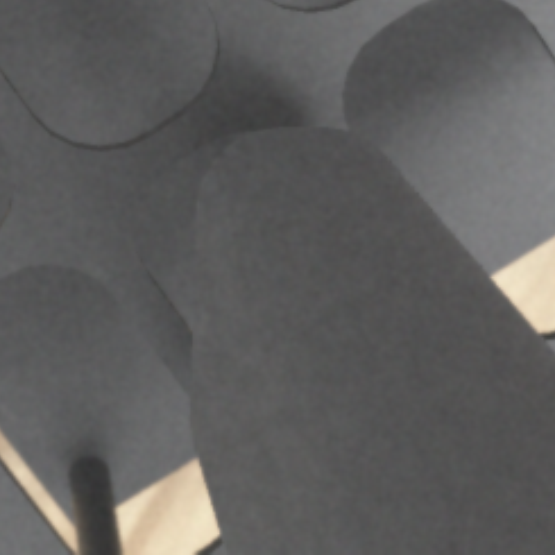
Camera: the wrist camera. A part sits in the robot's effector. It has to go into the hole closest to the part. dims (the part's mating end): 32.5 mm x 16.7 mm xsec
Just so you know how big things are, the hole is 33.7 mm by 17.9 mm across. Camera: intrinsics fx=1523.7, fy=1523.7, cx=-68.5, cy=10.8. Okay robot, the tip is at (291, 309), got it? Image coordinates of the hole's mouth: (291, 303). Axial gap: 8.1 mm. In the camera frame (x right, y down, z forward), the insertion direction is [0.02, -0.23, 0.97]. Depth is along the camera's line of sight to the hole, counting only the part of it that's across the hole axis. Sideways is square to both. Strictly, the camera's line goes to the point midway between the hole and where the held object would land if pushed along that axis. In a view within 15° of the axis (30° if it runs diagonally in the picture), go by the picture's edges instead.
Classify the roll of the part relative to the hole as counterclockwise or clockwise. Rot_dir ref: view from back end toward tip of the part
clockwise
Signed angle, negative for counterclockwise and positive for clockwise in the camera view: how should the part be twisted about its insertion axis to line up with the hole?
-35°
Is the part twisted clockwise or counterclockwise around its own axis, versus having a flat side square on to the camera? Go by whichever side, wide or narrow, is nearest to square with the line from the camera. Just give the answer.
clockwise
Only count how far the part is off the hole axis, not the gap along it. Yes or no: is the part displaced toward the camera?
Yes
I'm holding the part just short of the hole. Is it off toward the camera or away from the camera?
It's off toward the camera.
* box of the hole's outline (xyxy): [136, 133, 443, 464]
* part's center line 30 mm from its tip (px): (390, 503)
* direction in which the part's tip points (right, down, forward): [0.02, -0.22, 0.97]
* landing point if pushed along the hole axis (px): (272, 271)
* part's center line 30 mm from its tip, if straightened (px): (387, 505)
